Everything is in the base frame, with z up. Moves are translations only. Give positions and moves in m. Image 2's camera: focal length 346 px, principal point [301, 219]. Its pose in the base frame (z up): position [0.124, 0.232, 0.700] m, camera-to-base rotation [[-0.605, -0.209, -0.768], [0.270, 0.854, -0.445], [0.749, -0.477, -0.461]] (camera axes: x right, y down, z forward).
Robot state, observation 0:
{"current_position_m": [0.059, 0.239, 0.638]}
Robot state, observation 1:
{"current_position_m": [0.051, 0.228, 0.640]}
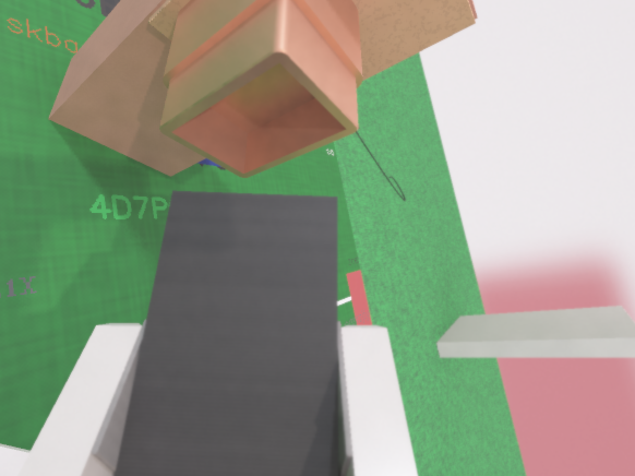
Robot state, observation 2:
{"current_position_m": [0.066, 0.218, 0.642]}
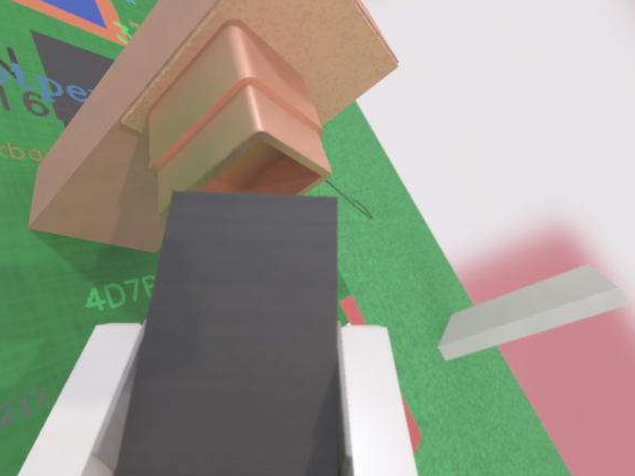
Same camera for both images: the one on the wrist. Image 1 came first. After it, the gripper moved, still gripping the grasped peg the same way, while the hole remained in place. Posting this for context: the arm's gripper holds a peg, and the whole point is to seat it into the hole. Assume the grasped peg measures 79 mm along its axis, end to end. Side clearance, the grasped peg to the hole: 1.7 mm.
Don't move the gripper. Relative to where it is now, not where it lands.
[0.000, 0.000, 0.000]
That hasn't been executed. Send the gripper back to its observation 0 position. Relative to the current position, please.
[-0.007, 0.021, -0.004]
